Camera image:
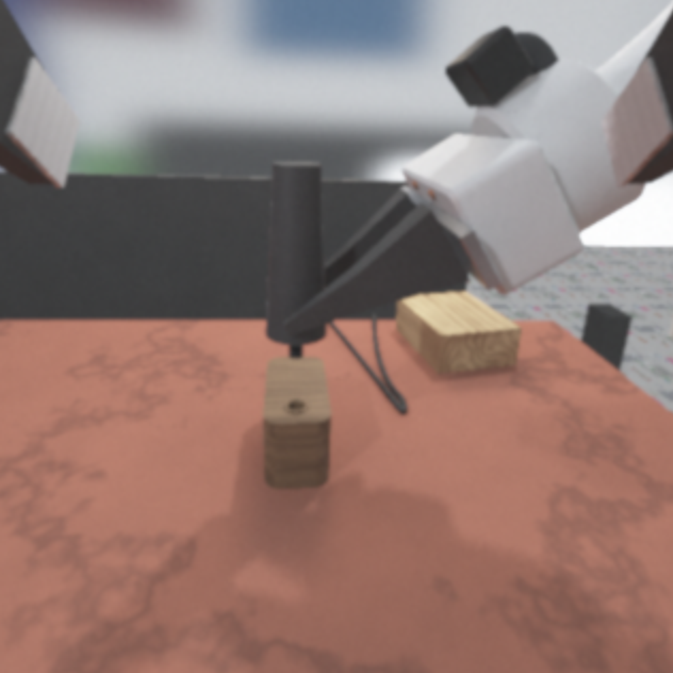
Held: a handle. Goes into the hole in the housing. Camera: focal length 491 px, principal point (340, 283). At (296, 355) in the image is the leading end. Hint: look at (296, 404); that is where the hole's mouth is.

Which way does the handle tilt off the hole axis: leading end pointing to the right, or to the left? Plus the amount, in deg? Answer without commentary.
0.0°
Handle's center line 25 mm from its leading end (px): (296, 310)
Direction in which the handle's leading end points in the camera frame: [-0.03, 0.95, 0.31]
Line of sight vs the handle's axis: 63.5°
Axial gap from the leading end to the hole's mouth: 30 mm
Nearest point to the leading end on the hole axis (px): (296, 354)
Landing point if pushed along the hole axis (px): (296, 406)
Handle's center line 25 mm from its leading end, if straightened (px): (296, 310)
